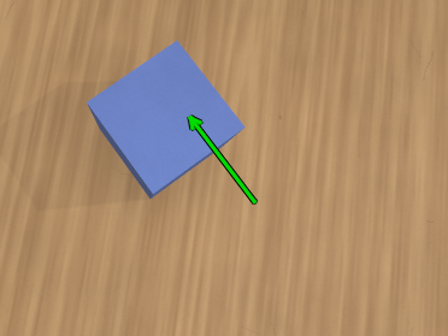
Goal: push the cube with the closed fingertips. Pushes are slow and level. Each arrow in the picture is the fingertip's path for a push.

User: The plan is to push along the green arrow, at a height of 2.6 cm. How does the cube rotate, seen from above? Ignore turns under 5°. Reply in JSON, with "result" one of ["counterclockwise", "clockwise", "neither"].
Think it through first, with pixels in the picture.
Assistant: The push goes from [254, 201] to [190, 117].
In the picture, it goes mostly up.
The center of mass is at [162, 128].
The push's line passes right of the center of mass.
Pushing up, right of the center of mass, turns it counterclockwise.
Answer: {"result": "counterclockwise"}
